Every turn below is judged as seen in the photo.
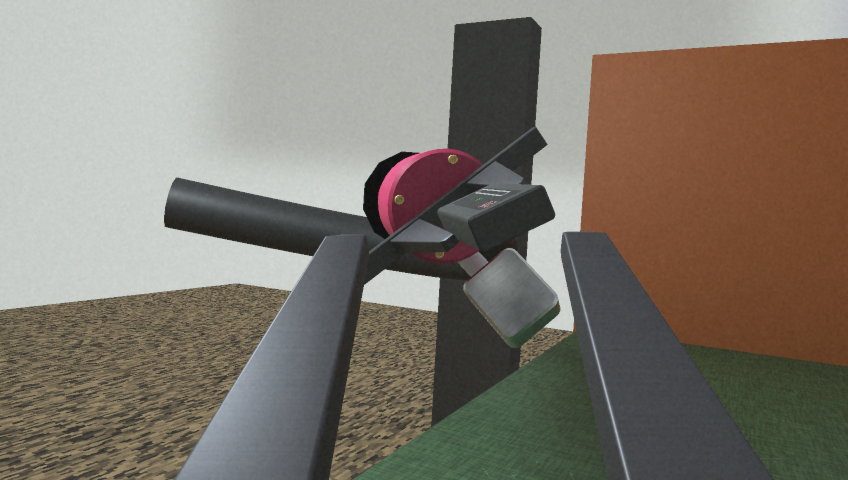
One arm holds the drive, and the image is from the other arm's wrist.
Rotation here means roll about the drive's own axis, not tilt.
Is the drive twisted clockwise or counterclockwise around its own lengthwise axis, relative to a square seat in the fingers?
Clockwise
